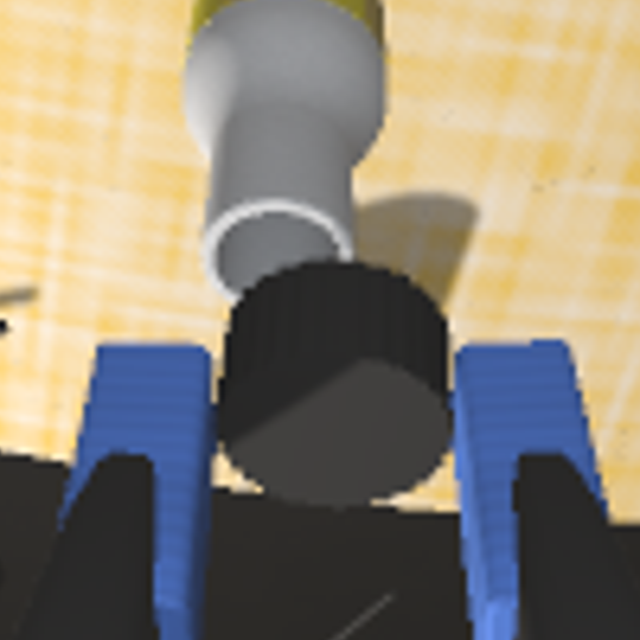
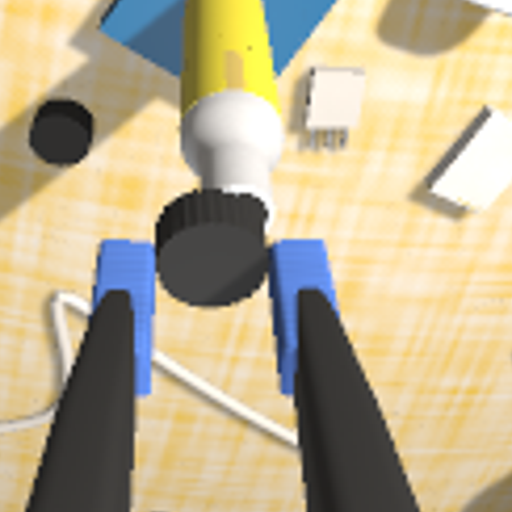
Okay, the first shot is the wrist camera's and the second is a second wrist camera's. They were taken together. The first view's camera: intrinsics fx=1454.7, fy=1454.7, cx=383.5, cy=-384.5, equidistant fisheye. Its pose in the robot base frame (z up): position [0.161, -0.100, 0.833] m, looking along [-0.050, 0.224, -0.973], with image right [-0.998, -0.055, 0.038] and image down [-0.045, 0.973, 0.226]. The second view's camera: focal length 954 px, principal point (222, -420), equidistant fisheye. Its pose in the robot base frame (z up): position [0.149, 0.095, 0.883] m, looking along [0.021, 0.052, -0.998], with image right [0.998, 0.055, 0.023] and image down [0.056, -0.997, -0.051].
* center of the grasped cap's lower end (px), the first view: (337, 339)
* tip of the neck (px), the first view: (277, 261)
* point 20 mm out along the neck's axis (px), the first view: (272, 410)
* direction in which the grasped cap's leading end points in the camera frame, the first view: [0.00, -0.26, 0.96]
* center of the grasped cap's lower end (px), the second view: (209, 231)
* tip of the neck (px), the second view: (237, 215)
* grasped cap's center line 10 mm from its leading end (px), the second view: (212, 261)
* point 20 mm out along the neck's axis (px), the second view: (241, 278)
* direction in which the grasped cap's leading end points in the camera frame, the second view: [-0.06, 0.09, 0.99]
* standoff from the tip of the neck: 8.4 mm
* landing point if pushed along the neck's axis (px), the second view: (208, 206)
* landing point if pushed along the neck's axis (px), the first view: (336, 280)

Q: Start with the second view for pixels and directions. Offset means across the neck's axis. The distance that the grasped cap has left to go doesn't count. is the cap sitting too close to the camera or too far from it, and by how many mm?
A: too close to the camera, 2.5 mm

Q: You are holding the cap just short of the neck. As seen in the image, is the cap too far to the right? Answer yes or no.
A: No
